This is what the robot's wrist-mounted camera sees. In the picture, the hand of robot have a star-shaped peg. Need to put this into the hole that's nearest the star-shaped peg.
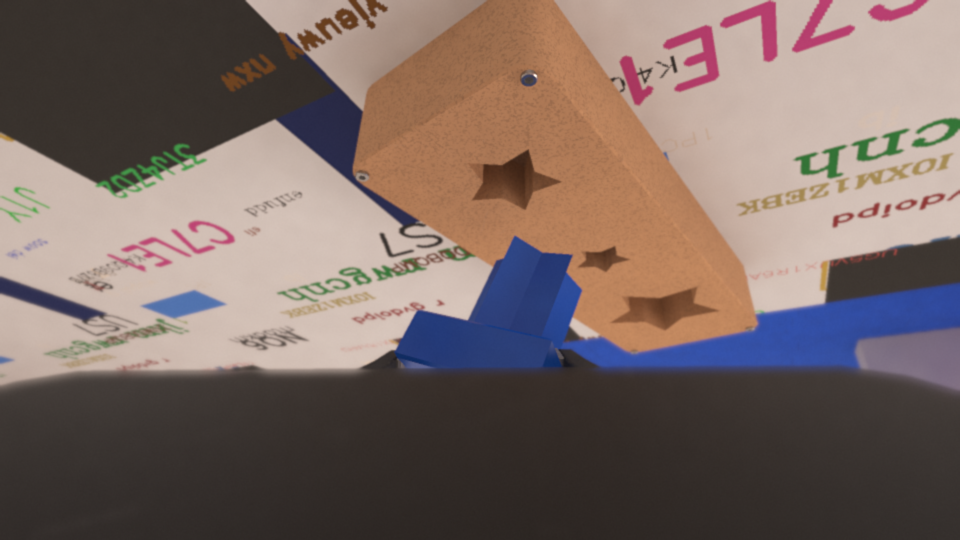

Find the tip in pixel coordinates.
[539, 267]

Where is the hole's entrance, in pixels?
[511, 182]

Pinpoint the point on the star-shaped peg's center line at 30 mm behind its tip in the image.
[508, 341]

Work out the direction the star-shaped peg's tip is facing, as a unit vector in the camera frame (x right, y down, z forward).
[0.39, -0.79, 0.48]

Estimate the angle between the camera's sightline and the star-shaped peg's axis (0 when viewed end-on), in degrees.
58°

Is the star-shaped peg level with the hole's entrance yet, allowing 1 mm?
No

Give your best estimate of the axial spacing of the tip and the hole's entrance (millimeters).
33.6 mm

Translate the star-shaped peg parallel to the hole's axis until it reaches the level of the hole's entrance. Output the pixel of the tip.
[537, 188]

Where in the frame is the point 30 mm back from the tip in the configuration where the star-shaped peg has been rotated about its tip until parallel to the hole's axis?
[542, 350]

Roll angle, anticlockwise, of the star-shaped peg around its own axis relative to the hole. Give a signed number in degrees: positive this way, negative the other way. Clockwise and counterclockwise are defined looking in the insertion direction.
-19

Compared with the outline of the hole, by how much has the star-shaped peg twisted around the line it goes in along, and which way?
Clockwise, 19°.

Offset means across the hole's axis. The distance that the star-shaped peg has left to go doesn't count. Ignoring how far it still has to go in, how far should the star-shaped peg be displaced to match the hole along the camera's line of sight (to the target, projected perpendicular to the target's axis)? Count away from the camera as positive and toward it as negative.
-4.4 mm

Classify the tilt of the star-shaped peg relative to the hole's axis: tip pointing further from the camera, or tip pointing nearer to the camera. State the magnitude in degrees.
Further, 5°

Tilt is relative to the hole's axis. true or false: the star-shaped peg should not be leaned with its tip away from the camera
true

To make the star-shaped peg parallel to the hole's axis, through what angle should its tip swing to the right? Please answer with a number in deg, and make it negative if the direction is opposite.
-21
